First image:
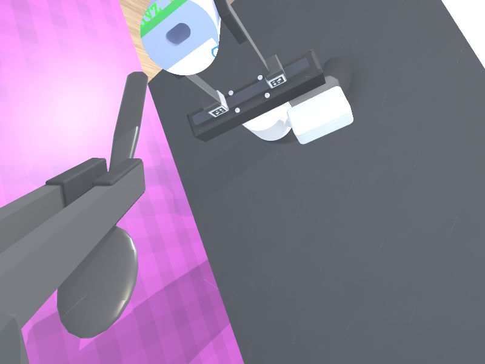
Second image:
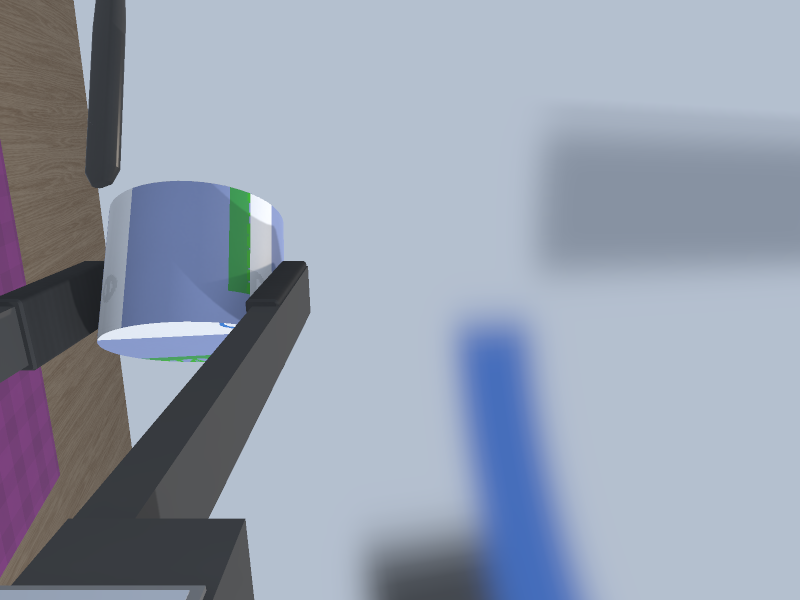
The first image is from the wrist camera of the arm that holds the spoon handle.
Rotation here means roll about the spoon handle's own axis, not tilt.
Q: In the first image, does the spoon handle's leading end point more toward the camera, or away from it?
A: away

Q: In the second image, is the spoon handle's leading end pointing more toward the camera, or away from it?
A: toward
